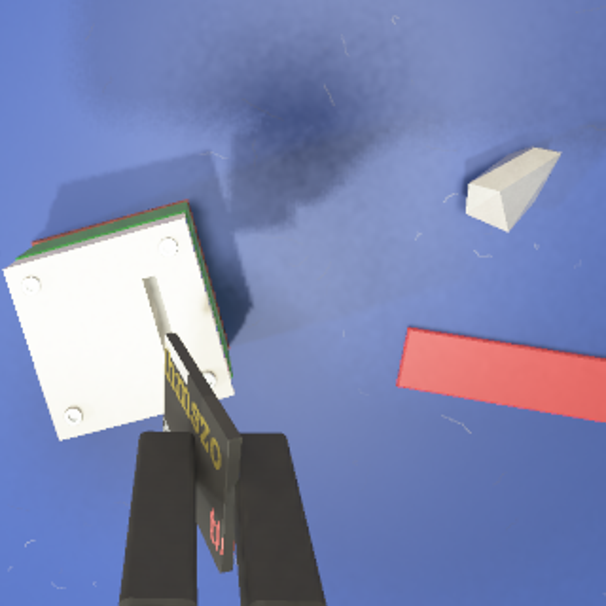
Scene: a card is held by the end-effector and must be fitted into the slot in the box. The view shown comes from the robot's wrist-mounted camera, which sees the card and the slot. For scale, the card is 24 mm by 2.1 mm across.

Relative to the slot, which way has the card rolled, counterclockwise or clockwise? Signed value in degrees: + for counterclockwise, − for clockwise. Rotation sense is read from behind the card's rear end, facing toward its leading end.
-15
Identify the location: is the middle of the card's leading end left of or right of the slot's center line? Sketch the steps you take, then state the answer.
Leading end at (169, 391), slot at (163, 326)
Gap along the axis ≈ 46.3 mm
Pushed straight in, it lands at (174, 327)
Its miss has a component of 11.2 px right
Scale that way ≈ 4.14 px/mm
Offset = 11.2 / 4.14 = 2.7 mm
Final answer: right
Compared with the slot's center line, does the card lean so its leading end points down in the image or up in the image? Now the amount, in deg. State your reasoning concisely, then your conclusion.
Leading end at (169, 391)
30 mm back along its center line: (226, 500)
If it were straight, that would be at (162, 462)
The difference has a component of 43.6 px down in the image
At about 6.55 px/mm, that's 43.6 / 6.55 = 6.7 mm
Its rear end leans asin(6.7 / 30) = 13° that way, so its leading end points up in the image
Final answer: up, 13°
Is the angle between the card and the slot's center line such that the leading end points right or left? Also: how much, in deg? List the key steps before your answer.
Leading end at (169, 391)
30 mm back along its center line: (226, 500)
If it were straight, that would be at (162, 462)
The difference has a component of 63.7 px right
At about 7.02 px/mm, that's 63.7 / 7.02 = 9.1 mm
Its rear end leans asin(9.1 / 30) = 18° that way, so its leading end points left
Final answer: left, 18°
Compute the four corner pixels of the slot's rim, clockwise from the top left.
(141, 278), (155, 275), (184, 373), (171, 376)
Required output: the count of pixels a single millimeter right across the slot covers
4.1
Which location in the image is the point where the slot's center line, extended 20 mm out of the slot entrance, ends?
(160, 349)
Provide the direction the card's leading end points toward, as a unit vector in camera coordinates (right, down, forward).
[-0.27, -0.39, 0.88]
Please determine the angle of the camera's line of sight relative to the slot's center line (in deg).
14°
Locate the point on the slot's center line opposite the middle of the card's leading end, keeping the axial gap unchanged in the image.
(154, 390)
